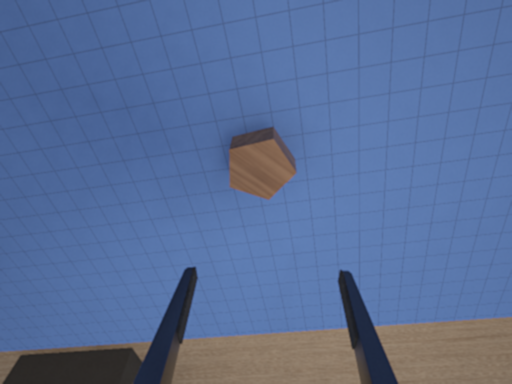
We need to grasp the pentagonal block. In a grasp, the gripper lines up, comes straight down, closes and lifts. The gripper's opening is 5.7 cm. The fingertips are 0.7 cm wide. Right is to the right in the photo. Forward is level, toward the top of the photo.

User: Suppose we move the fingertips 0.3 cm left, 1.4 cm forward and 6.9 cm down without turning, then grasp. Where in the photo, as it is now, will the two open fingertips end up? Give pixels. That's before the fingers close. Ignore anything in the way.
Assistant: [211, 158] and [314, 159]

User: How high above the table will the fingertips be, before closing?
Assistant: 0.5 cm

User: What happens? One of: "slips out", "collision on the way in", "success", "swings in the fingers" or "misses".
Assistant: success

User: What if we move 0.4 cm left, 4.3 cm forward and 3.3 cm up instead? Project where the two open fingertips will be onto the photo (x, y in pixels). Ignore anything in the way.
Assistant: [140, 254] and [372, 259]

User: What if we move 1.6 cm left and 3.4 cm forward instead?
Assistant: [141, 203] and [305, 206]

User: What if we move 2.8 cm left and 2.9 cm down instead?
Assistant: [151, 223] and [269, 225]

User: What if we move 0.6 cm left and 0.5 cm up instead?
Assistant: [178, 281] and [324, 285]

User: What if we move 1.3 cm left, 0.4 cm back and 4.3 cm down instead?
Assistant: [188, 212] and [297, 214]

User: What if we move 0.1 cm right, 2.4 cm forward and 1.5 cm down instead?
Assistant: [200, 202] and [343, 205]

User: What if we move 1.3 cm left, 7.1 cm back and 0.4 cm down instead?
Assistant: [188, 353] and [293, 357]
